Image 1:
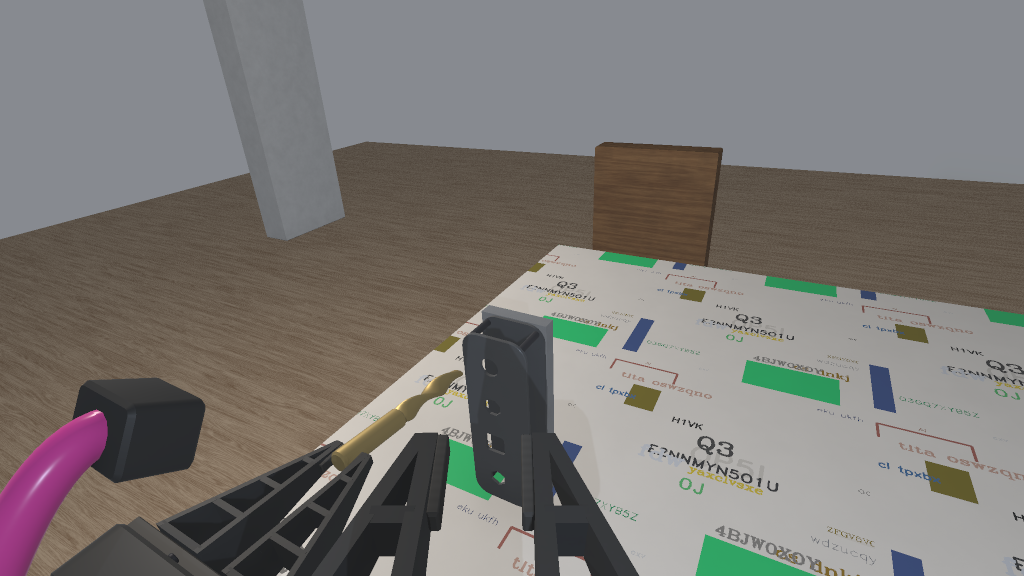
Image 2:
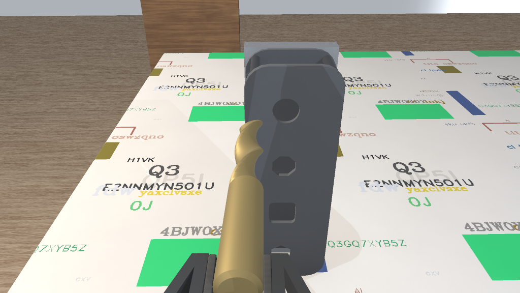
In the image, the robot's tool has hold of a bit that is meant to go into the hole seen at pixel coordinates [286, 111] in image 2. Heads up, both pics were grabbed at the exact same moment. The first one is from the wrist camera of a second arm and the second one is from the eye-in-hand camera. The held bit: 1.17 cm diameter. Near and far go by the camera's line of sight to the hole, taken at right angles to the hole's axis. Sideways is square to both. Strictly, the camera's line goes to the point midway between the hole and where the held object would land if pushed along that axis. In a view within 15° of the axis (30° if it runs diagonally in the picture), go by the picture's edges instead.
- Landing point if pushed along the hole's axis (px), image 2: (251, 113)
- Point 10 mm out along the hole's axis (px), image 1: (480, 376)
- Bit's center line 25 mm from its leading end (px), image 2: (249, 150)
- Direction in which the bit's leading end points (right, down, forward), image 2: [0.01, -0.43, 0.90]
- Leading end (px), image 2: (251, 126)
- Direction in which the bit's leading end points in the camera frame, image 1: [0.50, -0.31, 0.80]
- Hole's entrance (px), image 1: (489, 367)
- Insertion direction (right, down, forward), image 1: [0.49, -0.40, 0.77]
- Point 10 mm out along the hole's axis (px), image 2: (287, 120)
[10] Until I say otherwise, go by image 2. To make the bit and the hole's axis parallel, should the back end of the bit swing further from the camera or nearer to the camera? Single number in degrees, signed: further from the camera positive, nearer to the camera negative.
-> 6
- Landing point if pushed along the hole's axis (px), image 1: (467, 363)
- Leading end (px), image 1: (456, 373)
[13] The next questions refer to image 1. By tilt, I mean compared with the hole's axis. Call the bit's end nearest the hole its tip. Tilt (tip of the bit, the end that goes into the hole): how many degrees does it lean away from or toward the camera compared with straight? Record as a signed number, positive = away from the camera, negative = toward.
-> 4°
